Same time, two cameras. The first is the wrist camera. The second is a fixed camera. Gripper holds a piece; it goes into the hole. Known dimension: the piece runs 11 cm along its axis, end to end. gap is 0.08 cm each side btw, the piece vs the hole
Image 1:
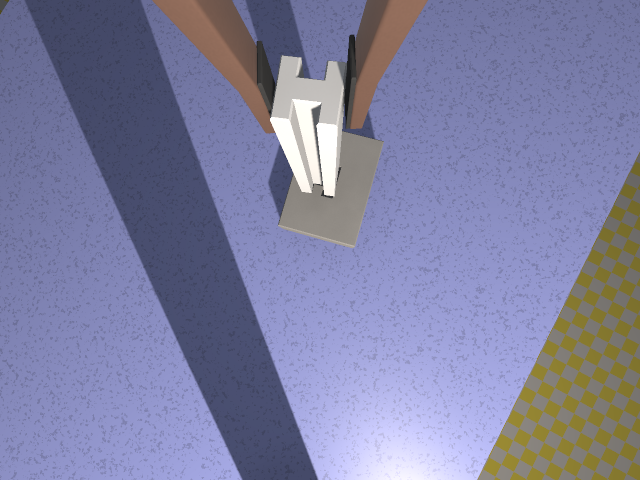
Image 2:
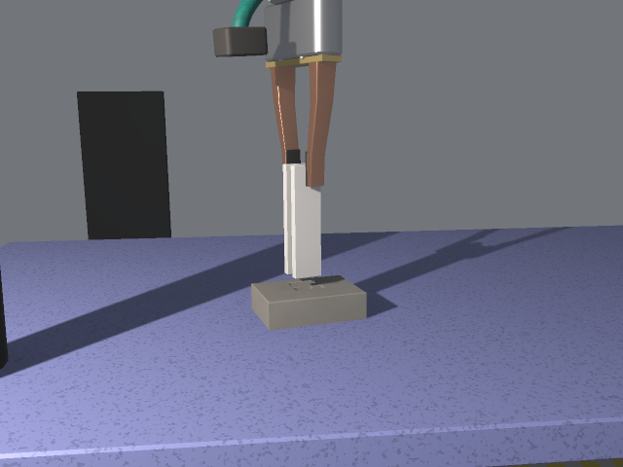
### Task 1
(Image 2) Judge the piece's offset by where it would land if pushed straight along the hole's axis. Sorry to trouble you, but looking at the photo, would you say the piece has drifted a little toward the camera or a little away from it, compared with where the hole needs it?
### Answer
toward
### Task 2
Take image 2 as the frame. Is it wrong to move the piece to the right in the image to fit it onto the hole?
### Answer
No
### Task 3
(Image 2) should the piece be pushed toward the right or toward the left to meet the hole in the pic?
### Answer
toward the right
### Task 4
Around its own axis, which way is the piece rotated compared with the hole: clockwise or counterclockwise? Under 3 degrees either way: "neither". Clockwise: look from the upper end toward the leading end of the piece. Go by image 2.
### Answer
Counterclockwise
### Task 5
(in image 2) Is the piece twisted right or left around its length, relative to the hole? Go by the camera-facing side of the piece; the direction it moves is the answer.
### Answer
Right
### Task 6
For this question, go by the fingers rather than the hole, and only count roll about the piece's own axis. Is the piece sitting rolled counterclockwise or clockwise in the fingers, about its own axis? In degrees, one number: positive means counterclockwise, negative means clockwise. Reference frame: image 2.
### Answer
-11
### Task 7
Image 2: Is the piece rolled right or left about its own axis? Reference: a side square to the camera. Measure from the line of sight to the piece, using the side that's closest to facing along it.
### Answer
Right
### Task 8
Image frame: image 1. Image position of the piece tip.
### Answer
(320, 178)
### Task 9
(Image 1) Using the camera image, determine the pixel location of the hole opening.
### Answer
(320, 178)
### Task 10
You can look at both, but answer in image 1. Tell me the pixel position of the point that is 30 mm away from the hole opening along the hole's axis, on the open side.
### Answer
(318, 165)
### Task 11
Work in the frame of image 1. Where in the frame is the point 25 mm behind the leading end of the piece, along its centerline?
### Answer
(319, 167)
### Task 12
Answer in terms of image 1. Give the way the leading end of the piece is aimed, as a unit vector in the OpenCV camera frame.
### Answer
[0.05, 0.07, 1.00]
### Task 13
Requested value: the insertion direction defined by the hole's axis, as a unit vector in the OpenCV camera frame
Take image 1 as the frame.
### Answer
[0.05, 0.07, 1.00]
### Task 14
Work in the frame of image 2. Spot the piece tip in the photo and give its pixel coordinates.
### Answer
(302, 274)
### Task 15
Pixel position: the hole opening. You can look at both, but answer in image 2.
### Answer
(305, 284)
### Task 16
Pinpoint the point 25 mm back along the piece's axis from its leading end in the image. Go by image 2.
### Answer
(302, 250)
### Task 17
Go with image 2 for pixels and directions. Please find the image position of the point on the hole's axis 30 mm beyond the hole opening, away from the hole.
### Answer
(305, 255)
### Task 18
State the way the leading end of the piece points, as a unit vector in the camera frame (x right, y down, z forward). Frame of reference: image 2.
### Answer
[0.01, 0.98, 0.19]
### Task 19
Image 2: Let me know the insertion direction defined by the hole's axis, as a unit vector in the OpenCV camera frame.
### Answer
[0.01, 0.98, 0.19]
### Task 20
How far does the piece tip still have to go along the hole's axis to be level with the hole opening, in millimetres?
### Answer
11.2 mm
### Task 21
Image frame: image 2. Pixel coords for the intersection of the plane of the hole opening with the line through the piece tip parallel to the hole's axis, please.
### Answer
(302, 285)
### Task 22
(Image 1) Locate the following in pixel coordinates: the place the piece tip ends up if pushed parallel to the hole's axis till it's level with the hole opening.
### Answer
(321, 182)
